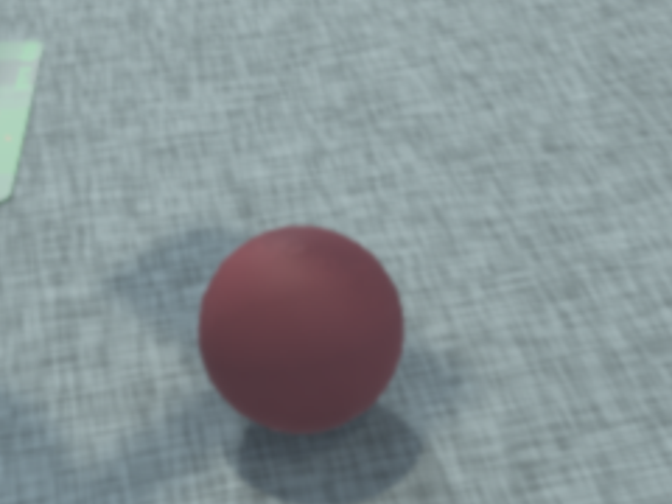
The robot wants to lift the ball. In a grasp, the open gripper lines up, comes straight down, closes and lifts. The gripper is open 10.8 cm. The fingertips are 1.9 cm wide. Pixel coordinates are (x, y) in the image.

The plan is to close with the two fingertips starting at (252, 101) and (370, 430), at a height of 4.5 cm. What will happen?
The fingers miss it, and close on air.
